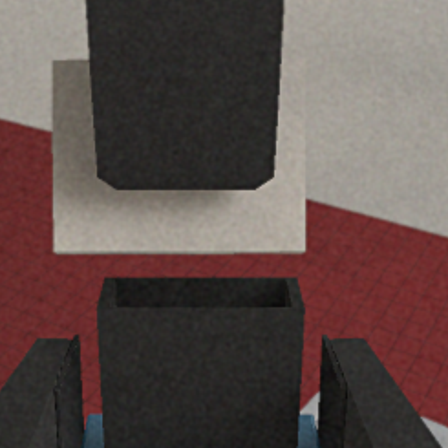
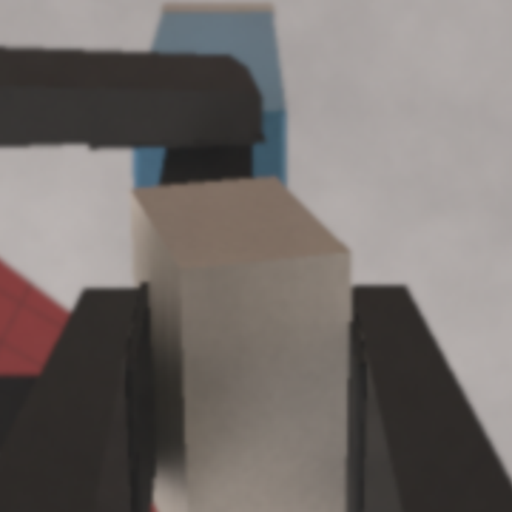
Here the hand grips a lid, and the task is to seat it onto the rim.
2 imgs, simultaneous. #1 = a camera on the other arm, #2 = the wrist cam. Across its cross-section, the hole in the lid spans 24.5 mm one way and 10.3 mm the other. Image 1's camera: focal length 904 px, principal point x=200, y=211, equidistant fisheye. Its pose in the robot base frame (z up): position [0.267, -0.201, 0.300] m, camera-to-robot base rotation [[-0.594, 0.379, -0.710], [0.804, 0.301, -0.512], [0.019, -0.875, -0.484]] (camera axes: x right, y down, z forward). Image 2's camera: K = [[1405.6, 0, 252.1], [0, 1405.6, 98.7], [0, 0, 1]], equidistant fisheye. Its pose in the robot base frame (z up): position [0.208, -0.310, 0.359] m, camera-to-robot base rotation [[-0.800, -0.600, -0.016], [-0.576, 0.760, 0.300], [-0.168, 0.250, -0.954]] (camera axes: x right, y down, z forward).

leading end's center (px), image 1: x=180, y=247
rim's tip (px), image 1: x=200, y=292
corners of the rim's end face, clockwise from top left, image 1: x=104, y=276, x=297, y=276, x=305, y=308, x=96, y=308
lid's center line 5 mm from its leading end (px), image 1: x=180, y=203
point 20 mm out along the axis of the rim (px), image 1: x=200, y=124
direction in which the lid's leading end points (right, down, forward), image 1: [0.01, 1.00, 0.08]
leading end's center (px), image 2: x=205, y=327
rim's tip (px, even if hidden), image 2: x=206, y=326
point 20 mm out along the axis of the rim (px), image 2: x=201, y=421
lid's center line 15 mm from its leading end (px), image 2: x=248, y=395
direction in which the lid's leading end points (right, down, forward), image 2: [-0.26, -0.22, 0.94]
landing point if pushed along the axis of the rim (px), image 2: x=207, y=303
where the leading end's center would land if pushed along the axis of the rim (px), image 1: x=181, y=292

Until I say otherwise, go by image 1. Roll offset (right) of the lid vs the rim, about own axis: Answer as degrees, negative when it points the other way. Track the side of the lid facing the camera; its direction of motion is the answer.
0

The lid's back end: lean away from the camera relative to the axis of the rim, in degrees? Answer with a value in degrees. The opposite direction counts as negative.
14

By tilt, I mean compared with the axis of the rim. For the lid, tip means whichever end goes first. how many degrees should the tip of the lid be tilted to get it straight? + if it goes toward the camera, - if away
-14°

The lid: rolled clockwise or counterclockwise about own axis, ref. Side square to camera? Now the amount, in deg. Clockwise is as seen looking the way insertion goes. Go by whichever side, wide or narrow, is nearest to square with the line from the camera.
1° clockwise

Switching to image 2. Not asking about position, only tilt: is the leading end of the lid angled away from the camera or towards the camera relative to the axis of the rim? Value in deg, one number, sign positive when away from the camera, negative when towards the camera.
1
